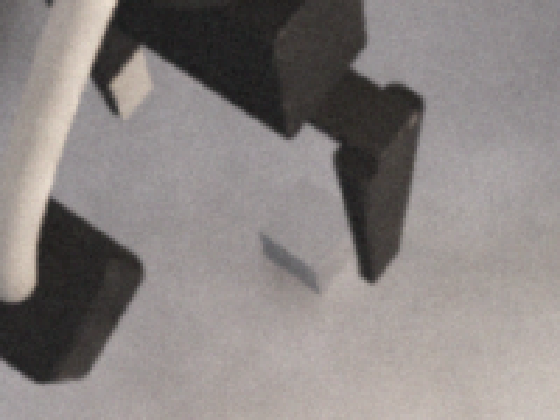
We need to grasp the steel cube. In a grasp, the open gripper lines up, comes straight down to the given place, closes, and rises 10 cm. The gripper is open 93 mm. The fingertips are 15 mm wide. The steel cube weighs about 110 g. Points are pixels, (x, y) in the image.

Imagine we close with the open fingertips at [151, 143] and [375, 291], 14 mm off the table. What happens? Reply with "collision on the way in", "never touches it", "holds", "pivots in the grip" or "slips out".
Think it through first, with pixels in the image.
Way in: clear.
The fingers overlap it by 10 mm from their tips.
Width at the pads: 23 mm
Once gripped, the pads press on it head-on.
Weight: about 110 g
Center of mass: [312, 236], 5 mm horizontally from the middle of where it's gripped
The pads can hold that.
Answer: holds
